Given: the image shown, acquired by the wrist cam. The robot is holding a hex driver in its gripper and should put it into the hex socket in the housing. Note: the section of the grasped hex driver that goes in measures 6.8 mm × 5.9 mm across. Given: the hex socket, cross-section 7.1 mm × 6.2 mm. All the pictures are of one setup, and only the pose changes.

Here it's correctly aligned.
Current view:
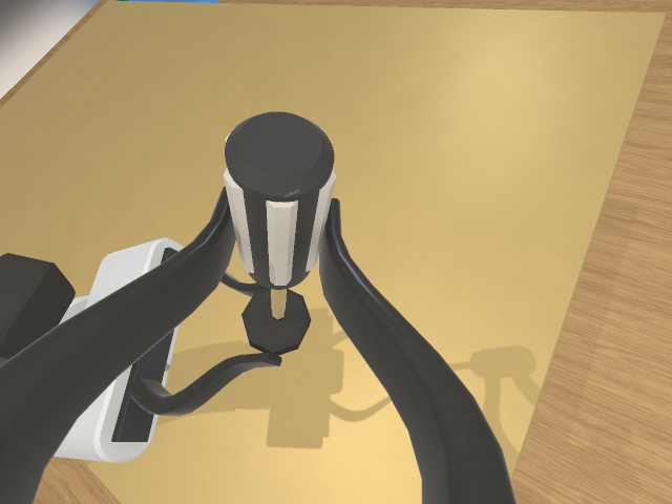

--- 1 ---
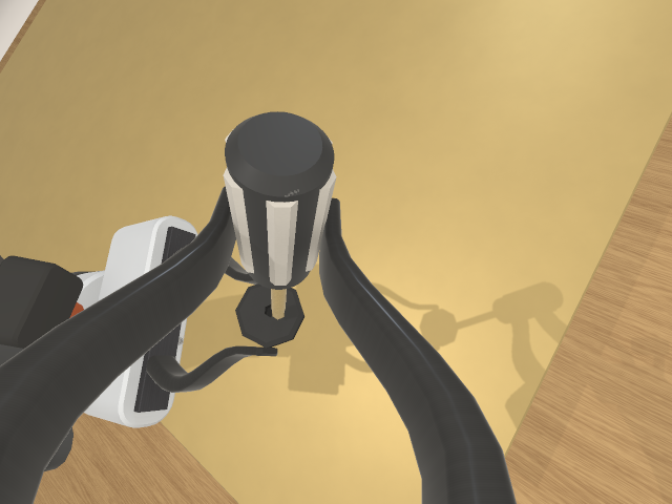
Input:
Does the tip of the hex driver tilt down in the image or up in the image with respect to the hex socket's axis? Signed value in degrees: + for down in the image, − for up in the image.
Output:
11
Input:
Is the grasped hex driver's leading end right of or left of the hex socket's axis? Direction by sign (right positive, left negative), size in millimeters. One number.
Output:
4
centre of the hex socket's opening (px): (270, 310)
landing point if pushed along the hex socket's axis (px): (278, 314)
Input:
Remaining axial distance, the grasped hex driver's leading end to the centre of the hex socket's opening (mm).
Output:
Unclear from nearly end-on: probably 0 to 8 mm. A look from the side would settle it.

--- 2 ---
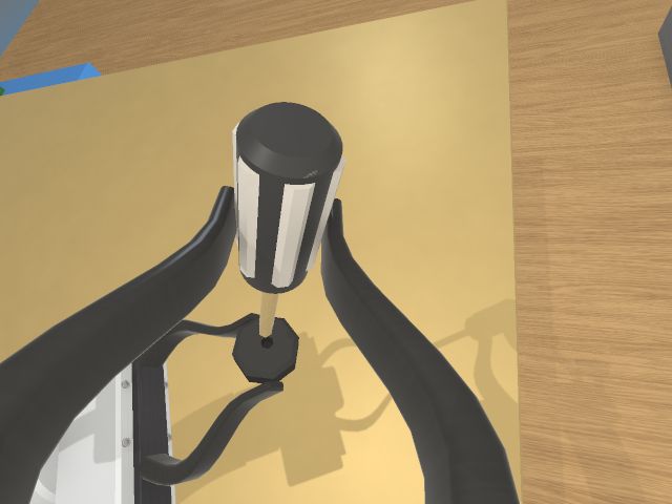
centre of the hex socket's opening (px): (267, 342)
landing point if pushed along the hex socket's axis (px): (267, 342)
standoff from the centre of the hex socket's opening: 17 mm

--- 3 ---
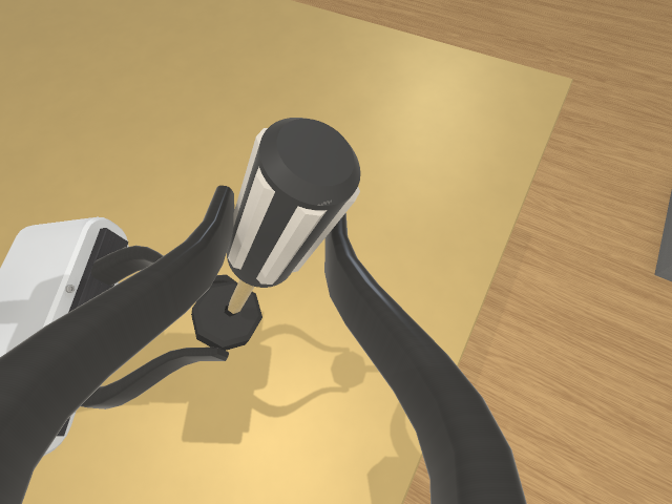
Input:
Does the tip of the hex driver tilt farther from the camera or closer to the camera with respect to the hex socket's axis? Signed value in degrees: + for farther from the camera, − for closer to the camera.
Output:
0
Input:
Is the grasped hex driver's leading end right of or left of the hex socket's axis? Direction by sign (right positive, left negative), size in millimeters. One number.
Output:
1
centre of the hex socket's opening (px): (230, 310)
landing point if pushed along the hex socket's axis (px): (231, 312)
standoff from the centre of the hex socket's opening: 9 mm

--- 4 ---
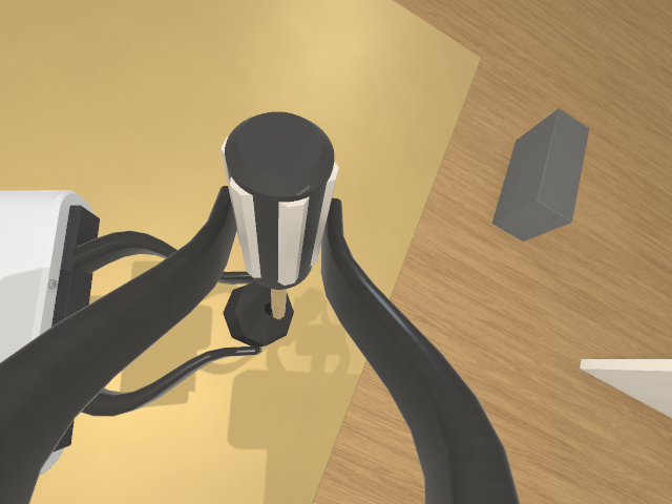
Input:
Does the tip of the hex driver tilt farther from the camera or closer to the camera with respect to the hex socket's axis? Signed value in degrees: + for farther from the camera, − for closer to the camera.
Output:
30
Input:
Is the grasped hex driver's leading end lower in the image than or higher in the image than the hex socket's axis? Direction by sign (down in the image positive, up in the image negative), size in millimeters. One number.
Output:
3
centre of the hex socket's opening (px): (269, 309)
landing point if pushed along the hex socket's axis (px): (269, 315)
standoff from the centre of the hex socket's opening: 9 mm
